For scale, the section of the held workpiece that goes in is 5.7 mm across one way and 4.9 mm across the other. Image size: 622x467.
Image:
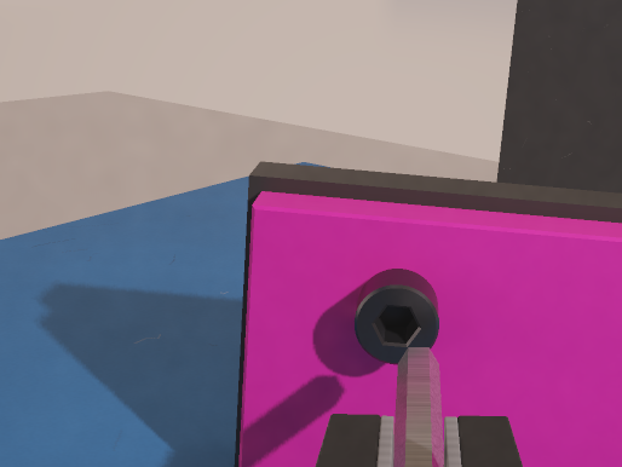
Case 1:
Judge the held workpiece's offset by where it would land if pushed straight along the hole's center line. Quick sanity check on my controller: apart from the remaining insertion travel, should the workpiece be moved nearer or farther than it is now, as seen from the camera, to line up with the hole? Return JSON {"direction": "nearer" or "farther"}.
{"direction": "nearer"}
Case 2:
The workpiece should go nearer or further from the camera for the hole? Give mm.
Nearer, 2 mm.
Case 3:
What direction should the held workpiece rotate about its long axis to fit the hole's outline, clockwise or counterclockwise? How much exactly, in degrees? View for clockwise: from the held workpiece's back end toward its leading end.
clockwise, 5°
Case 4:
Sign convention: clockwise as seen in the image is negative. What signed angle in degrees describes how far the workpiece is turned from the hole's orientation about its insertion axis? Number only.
5
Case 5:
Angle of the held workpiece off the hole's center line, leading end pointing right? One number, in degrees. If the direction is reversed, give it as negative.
0
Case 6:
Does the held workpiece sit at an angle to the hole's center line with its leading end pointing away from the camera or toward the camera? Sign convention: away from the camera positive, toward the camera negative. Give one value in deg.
0
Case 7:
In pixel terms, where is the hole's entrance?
[396, 326]
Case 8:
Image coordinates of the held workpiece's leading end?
[418, 363]
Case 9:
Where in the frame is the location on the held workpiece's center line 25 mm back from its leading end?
[418, 455]
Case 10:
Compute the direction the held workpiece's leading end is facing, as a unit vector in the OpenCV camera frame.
[0.04, -0.23, 0.97]
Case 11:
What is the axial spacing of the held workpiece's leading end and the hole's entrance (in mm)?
7 mm
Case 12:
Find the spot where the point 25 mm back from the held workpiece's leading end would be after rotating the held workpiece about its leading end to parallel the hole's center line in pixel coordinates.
[418, 455]
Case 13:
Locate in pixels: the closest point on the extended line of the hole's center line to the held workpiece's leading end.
[395, 345]
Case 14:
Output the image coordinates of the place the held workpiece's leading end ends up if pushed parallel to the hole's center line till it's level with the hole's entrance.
[418, 342]
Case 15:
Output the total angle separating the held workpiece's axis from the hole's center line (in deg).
0°
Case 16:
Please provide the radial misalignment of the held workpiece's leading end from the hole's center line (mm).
4 mm
